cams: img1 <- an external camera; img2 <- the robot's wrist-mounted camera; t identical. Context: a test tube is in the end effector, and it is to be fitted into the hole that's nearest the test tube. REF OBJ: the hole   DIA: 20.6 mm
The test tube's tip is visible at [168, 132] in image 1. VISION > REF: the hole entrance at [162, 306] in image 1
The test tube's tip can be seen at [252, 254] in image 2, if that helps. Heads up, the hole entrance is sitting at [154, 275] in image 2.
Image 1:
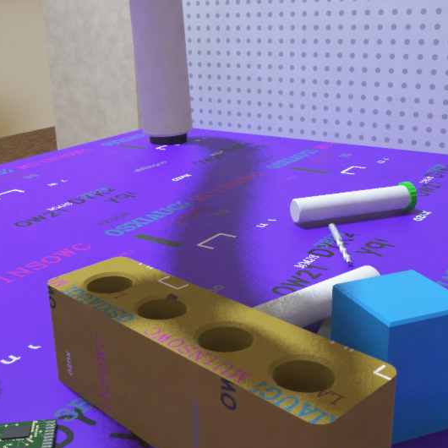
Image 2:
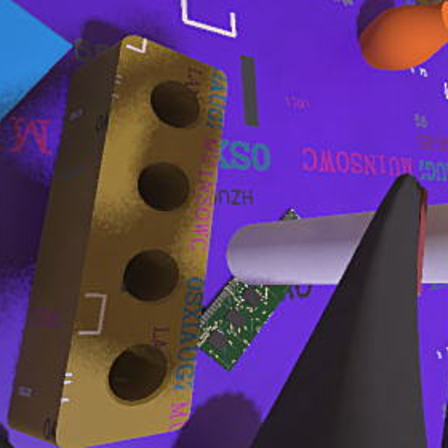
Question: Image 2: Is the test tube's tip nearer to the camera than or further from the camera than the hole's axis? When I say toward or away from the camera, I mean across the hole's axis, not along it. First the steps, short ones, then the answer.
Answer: Image 2: leading end at [252, 254], hole at [154, 275]
Image 1: leading end at [168, 132], hole at [162, 306]
Let g be the gap along the axis, d the offset away from image 2's camera, and s the offset downward in image 2
s ≈ -4.1 mm
In image 2 it looks 25.9 mm out along the axis: 0.42 g + 0.91 d + 0.02 s = 25.9
In image 1 it looks 64.4 mm out along the axis: 0.9 g - 0.32 d + 0.29 s = 64.4
Solving: g = 71.3 mm, d = -4.4 mm
Answer: Nearer
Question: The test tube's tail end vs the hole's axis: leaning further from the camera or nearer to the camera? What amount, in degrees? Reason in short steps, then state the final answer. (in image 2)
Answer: If it were straight, the test tube would be seen about 33° from end-on
It's seen about 36° from end-on
Its tail end leans 36 - 33 = 3° further from the camera, so its leading end points nearer to the camera
Answer: Further, 3°
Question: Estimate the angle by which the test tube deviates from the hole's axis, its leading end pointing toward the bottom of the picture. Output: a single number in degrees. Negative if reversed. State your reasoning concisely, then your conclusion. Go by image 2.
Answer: Leading end at [252, 254]
50 mm back along its center line: [375, 247]
If it were straight, that would be at [369, 242]
The difference has a component of 5.6 px toward the bottom of the picture
At about 3.91 px/mm, that's 5.6 / 3.91 = 1.4 mm
Its tail end leans asin(1.4 / 50) = 2° that way, so its leading end points toward the top of the picture
Answer: -2
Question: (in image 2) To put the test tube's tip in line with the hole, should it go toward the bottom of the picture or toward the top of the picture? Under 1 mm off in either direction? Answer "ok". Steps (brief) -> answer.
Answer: Leading end at [252, 254], hole at [154, 275]
Gap along the axis ≈ 71.3 mm
Pushed straight in, it lands at [142, 265]
Its miss has a component of 10.5 px toward the top of the picture
Scale that way ≈ 2.58 px/mm
Offset = 10.5 / 2.58 = 4.1 mm
Answer: Down
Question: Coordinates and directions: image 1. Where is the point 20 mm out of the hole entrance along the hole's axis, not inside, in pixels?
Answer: [159, 260]
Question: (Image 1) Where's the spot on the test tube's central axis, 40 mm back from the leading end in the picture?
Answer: [157, 20]
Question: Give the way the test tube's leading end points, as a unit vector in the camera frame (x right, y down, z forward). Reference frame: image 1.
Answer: [0.08, 0.94, 0.33]
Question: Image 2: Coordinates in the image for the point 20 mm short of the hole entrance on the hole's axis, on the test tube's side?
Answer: [180, 273]
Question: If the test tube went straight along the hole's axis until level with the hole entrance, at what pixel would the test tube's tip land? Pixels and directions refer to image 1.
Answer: [176, 305]
